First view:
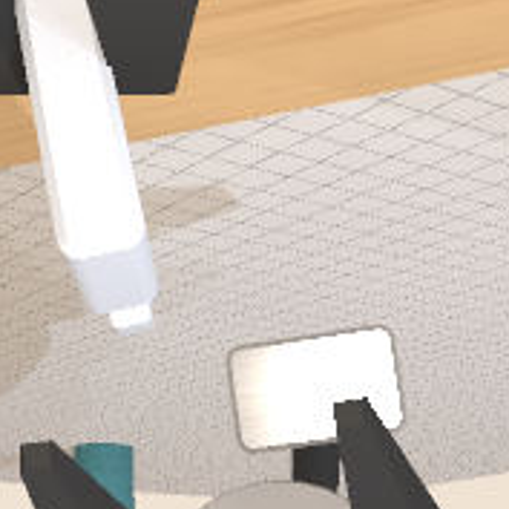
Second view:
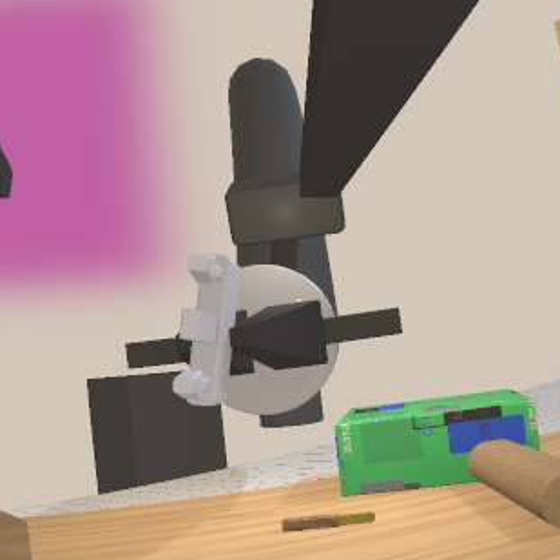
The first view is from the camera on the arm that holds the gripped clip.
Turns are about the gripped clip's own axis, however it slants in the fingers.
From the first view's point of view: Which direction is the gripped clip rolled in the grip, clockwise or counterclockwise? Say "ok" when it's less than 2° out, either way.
Counterclockwise

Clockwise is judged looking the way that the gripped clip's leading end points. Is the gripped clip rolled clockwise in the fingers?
No
